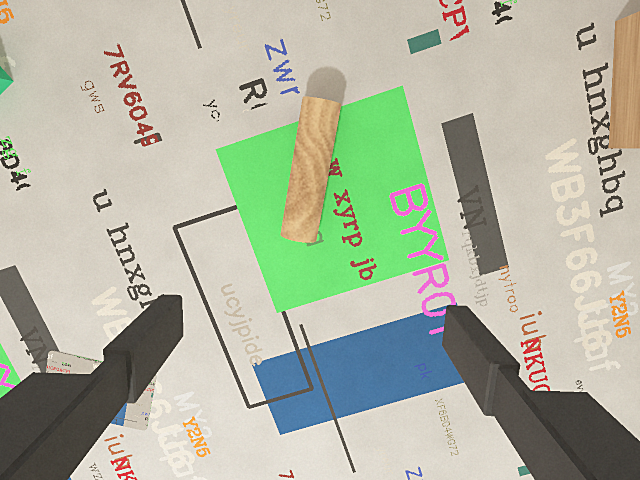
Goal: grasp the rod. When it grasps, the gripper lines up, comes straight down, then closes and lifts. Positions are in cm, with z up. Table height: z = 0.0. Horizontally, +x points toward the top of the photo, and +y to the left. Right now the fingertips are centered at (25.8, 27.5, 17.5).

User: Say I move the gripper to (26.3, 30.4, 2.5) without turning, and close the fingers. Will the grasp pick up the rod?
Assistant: No
